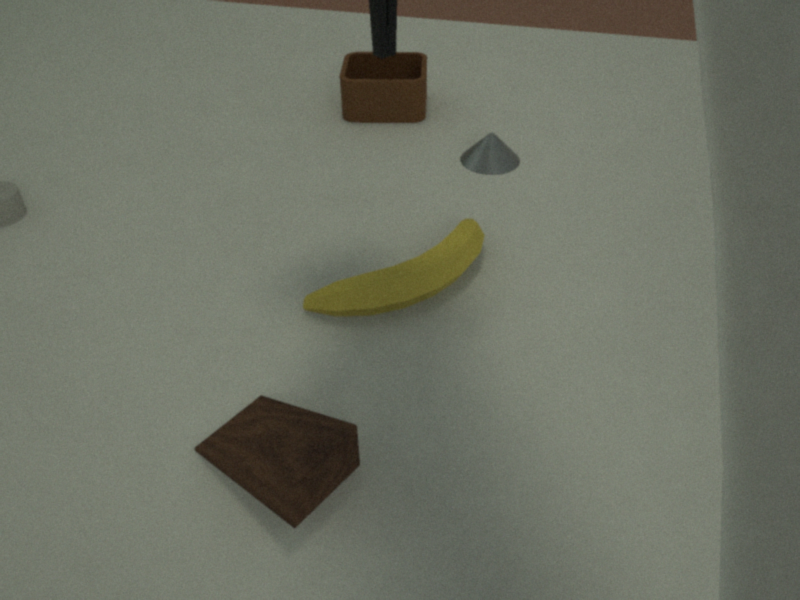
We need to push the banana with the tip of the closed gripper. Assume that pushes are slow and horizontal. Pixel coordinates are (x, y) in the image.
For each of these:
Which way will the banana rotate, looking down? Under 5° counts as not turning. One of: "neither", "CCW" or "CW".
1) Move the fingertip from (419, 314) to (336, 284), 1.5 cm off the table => CW
